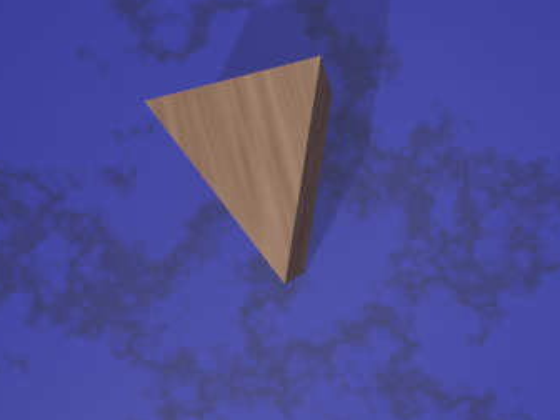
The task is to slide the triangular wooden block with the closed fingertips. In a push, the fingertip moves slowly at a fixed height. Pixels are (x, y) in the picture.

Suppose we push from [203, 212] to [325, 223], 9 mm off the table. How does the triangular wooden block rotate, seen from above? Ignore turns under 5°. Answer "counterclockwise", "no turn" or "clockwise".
counterclockwise
